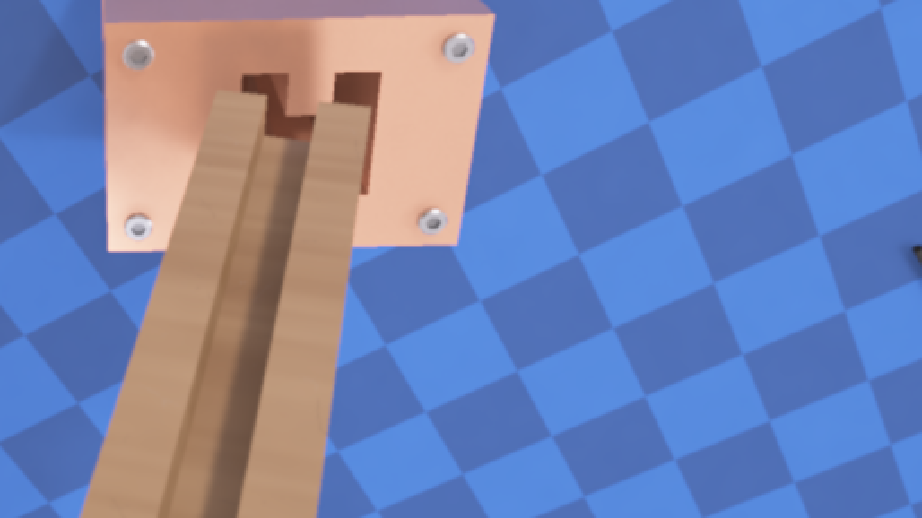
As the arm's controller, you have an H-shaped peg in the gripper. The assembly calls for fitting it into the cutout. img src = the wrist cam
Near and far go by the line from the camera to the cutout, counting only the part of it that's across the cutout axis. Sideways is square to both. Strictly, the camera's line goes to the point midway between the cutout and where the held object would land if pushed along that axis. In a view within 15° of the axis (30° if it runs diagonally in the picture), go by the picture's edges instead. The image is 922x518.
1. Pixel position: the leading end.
(287, 158)

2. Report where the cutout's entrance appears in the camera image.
(306, 136)

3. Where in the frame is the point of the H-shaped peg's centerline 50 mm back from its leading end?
(236, 390)

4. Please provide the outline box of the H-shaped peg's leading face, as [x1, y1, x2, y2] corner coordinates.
[213, 91, 370, 221]

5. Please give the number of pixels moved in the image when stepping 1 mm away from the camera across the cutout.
5.0

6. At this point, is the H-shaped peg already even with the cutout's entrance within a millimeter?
no

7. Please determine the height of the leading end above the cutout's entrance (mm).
15.4 mm

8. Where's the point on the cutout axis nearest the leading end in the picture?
(323, 175)

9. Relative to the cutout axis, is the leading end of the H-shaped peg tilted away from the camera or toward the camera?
toward

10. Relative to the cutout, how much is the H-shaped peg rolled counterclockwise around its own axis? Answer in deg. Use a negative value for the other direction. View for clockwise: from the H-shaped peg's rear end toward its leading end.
0

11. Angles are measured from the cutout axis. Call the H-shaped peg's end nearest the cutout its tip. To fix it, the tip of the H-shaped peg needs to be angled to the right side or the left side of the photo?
It needs to be angled to the left side.

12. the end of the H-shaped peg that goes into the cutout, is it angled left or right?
right

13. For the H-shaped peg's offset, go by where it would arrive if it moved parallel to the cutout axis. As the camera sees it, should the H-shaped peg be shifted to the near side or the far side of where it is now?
the far side

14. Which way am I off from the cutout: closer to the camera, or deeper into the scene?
Closer to the camera.

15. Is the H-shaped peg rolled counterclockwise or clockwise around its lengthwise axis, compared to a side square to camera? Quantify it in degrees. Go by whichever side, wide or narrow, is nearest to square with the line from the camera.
counterclockwise, 6°
